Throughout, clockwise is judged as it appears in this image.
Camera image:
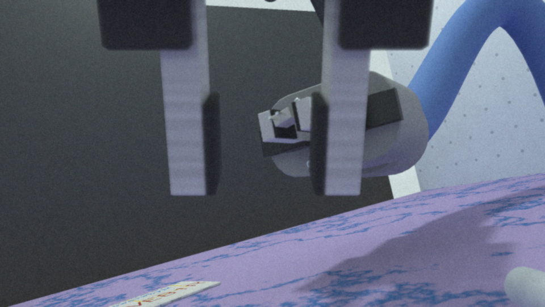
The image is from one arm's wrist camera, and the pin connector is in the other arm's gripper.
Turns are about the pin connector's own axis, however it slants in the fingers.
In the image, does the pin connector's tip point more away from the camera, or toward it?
Toward
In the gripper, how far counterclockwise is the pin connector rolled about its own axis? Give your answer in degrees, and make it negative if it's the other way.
+11
